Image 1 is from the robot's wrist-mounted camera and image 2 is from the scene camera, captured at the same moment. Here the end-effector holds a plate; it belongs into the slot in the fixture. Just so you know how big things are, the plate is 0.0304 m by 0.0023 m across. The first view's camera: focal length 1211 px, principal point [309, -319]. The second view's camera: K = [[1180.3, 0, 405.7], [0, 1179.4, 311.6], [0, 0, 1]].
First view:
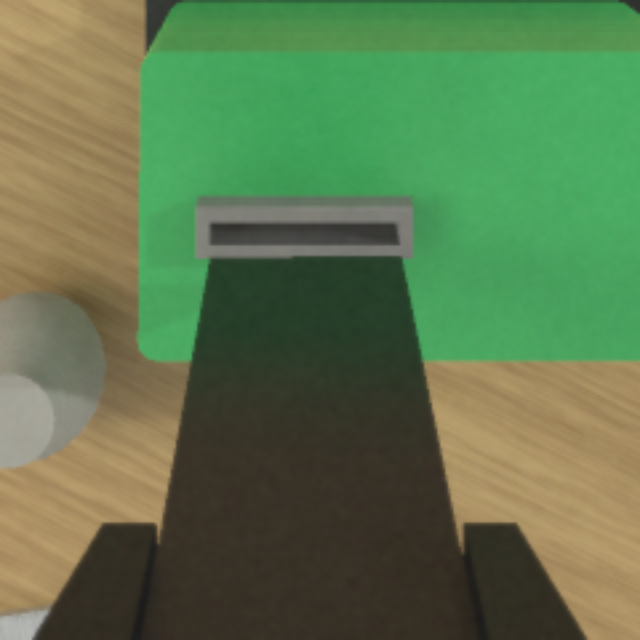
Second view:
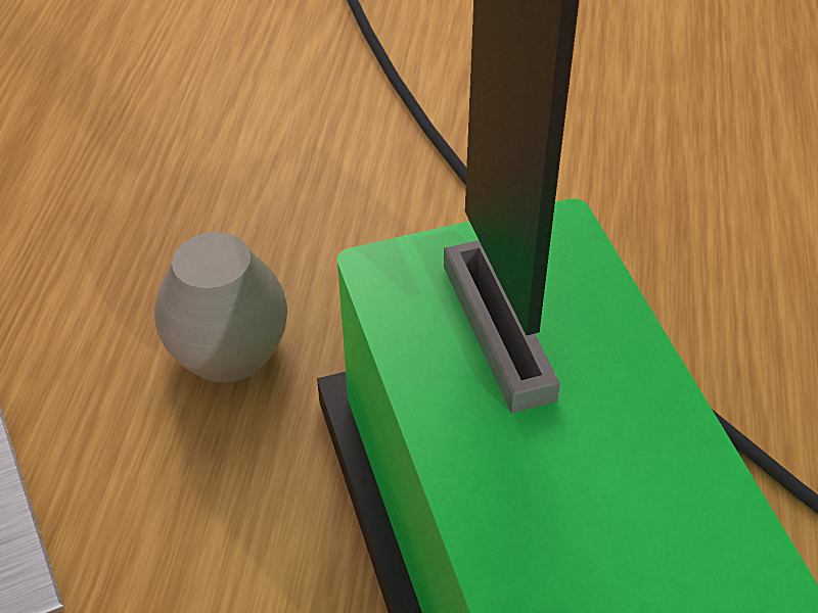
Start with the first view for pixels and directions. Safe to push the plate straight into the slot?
Yes. It's lined up and straight, so slide it straight in.
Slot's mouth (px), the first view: [304, 233]
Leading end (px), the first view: [305, 263]
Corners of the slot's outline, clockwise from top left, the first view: [209, 222], [399, 222], [400, 245], [209, 245]
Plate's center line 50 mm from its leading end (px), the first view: [307, 442]
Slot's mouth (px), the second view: [499, 310]
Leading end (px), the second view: [500, 270]
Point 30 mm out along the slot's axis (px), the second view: [508, 184]
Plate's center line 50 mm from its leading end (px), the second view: [519, 22]
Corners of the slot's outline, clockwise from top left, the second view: [459, 252], [479, 247], [542, 375], [521, 380]
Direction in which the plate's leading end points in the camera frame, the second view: [0.01, 0.66, 0.75]
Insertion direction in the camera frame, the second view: [0.01, 0.67, 0.75]
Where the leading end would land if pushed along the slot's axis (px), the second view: [497, 312]
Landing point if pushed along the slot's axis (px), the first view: [306, 236]
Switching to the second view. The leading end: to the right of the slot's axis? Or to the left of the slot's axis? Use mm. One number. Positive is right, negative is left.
0
